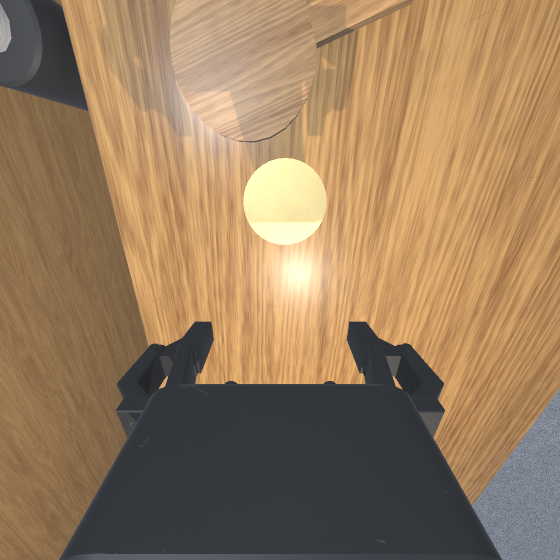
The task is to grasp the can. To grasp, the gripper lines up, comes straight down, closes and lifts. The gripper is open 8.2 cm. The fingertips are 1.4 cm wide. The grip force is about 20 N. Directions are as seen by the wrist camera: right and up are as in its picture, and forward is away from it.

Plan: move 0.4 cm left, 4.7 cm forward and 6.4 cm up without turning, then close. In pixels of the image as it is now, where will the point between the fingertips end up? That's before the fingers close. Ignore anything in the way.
(275, 238)

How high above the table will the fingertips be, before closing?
10.4 cm

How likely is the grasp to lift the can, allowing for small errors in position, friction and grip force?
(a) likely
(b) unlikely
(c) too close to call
b
